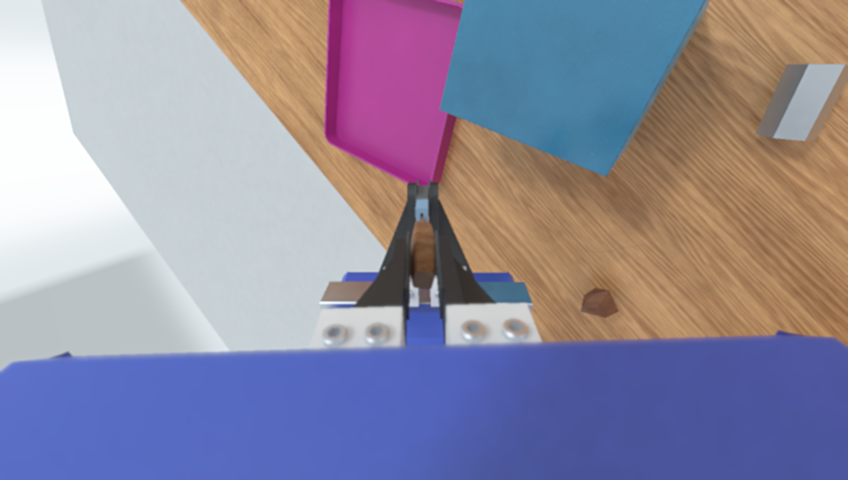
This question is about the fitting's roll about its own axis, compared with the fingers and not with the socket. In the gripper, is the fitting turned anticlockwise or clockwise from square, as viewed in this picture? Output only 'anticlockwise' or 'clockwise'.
clockwise

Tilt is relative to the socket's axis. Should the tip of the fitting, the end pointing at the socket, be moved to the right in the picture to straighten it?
Yes

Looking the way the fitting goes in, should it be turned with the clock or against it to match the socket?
Against it
